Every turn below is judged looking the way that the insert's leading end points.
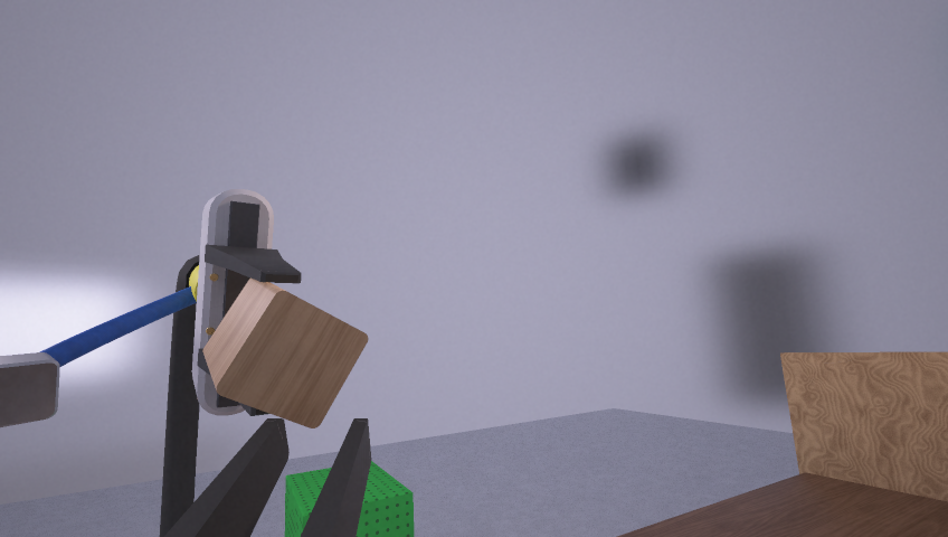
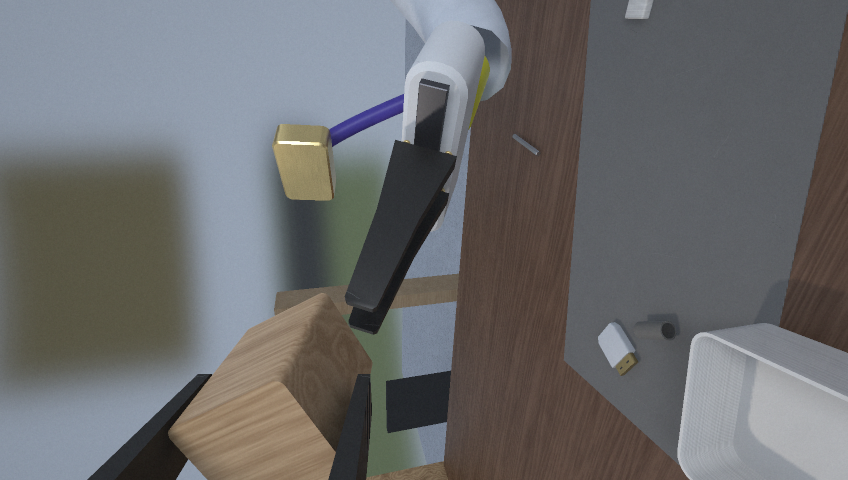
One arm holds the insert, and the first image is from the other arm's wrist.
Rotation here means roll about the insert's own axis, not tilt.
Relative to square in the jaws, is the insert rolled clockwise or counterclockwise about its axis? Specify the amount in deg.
counterclockwise, 28°
